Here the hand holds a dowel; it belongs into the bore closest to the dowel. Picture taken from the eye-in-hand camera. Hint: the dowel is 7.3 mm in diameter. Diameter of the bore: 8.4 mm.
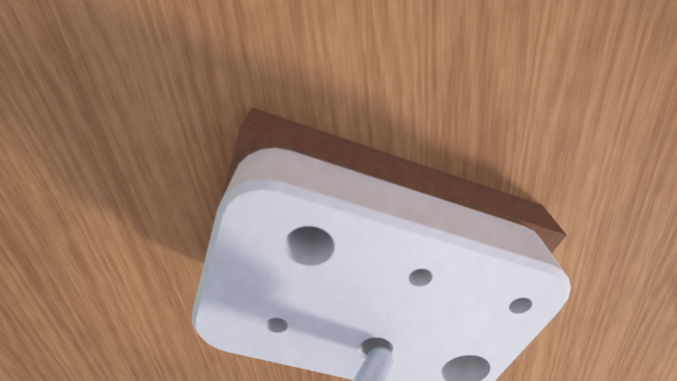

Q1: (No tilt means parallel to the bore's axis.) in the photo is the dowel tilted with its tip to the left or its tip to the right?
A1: right

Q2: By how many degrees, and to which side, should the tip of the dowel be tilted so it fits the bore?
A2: 30° to the left

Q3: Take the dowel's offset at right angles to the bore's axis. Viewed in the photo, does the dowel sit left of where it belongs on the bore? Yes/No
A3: No

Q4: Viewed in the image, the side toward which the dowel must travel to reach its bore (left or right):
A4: Left

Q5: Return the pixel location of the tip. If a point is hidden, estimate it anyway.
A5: [385, 350]

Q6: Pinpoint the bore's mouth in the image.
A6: [375, 349]

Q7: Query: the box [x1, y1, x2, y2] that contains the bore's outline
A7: [360, 339, 390, 358]

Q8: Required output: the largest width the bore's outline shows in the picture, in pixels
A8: 30 px

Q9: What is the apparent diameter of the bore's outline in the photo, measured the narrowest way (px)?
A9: 19 px

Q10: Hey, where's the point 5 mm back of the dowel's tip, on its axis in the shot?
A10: [378, 364]

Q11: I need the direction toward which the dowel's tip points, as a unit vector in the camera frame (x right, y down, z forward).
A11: [0.50, -0.46, 0.73]

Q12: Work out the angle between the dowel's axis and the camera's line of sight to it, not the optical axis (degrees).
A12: 56°

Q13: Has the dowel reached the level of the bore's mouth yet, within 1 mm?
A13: yes

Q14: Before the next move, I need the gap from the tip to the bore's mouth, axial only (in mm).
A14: 0.7 mm

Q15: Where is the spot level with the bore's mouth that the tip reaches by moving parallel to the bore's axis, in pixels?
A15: [385, 348]

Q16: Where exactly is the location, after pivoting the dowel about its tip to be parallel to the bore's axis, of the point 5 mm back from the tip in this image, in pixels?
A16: [387, 366]

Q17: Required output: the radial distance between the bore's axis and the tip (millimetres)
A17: 2.8 mm
